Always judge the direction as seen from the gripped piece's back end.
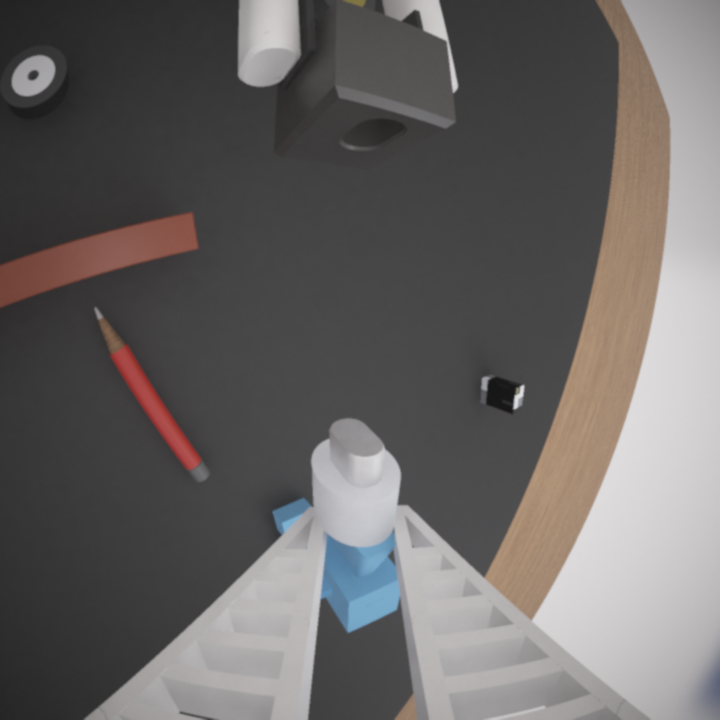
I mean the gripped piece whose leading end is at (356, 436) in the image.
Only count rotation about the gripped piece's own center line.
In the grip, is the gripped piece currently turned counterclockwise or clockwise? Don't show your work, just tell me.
Clockwise
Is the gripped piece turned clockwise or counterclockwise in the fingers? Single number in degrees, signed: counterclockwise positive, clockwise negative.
-28.8
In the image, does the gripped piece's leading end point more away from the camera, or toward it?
Toward
